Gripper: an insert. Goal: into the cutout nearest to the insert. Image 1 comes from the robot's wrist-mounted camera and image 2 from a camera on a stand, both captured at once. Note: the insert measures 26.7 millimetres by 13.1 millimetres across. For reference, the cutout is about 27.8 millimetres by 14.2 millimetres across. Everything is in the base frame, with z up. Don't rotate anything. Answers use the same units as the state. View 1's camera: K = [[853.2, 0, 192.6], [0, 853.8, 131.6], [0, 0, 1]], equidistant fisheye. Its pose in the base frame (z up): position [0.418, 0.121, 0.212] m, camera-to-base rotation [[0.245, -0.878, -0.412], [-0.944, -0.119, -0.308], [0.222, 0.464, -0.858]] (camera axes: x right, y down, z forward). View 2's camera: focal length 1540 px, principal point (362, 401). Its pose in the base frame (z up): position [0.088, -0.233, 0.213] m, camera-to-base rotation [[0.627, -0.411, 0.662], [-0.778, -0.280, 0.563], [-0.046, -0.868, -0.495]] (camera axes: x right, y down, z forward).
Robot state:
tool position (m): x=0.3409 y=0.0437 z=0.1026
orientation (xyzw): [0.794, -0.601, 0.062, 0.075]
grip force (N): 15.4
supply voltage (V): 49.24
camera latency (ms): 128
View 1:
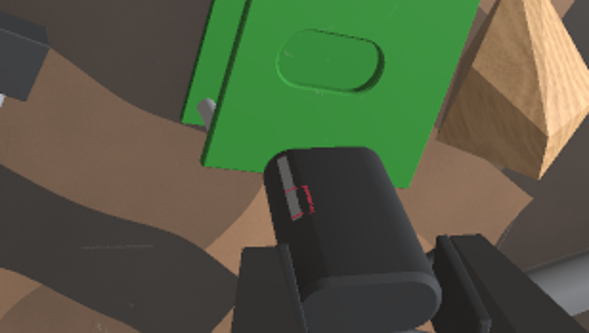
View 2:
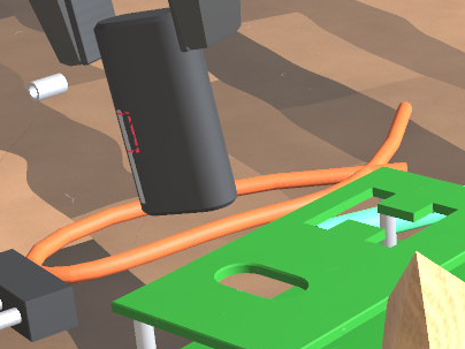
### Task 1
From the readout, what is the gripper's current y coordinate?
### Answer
0.0437
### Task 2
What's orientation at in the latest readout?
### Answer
[0.794, -0.601, 0.062, 0.075]
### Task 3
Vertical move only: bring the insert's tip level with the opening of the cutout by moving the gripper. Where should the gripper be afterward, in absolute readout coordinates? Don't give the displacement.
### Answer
x=0.3409 y=0.0437 z=0.0774
